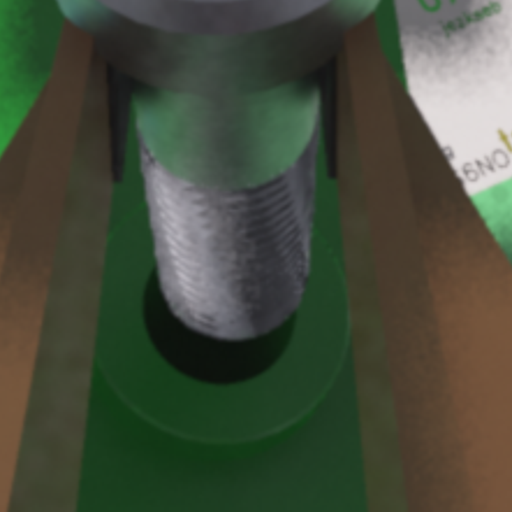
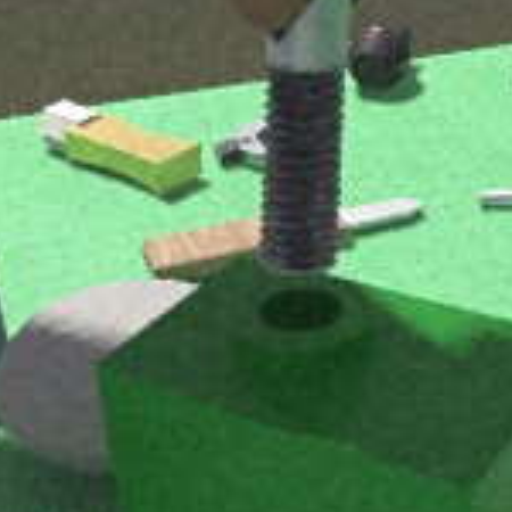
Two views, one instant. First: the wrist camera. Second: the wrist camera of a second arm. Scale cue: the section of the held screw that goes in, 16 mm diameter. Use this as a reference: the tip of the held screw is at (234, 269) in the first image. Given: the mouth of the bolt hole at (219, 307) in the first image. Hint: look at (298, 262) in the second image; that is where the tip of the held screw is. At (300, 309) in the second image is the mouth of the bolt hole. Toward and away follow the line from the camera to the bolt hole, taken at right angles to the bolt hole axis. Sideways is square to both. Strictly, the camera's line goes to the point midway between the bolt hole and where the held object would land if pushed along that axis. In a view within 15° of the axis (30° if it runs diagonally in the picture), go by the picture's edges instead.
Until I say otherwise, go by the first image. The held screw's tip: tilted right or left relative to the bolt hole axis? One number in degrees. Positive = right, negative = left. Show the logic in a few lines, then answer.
Tip at (234, 269)
50 mm back along its center line: (224, 59)
If it were straight, that would be at (318, 60)
The difference has a component of 87.4 px left
At about 12.29 px/mm, that's 87.4 / 12.29 = 7.1 mm
Its rear end leans asin(7.1 / 50) = 8° that way, so its tip points right
Answer: 8
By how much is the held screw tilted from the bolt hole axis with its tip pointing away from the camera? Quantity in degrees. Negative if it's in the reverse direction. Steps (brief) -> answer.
Tip at (234, 269)
50 mm back along its center line: (224, 59)
If it were straight, that would be at (318, 60)
The difference has a component of 31.3 px towards the camera
At about 10.94 px/mm, that's 31.3 / 10.94 = 2.9 mm
Its rear end leans asin(2.9 / 50) = 3° that way, so its tip points away from the camera
Answer: 3
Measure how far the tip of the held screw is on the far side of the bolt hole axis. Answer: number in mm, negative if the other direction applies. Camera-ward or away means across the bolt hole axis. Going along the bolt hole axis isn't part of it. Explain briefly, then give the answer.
The first image: tip at (234, 269), bolt hole at (219, 307)
The second image: tip at (298, 262), bolt hole at (300, 309)
Let g be the gap along the axis, d the offset away from the first image's camera, and s the offset to the right in the first image
s ≈ 0.0 mm
In the first image it looks 4.2 mm out along the axis: 0.34 g + 0.94 d = 4.2
In the second image it looks 9.3 mm out along the axis: 0.86 g - 0.45 d - 0.25 s = 9.3
Solving: g = 11.1 mm, d = 0.5 mm
Answer: 0.5
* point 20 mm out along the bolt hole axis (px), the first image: (245, 243)
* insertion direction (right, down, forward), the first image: [-0.15, 0.49, 0.86]
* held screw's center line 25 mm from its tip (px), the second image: (302, 142)
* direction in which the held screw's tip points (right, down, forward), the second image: [-0.05, 0.97, 0.23]
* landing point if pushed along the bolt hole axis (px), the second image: (301, 310)
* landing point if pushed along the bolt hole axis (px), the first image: (221, 303)
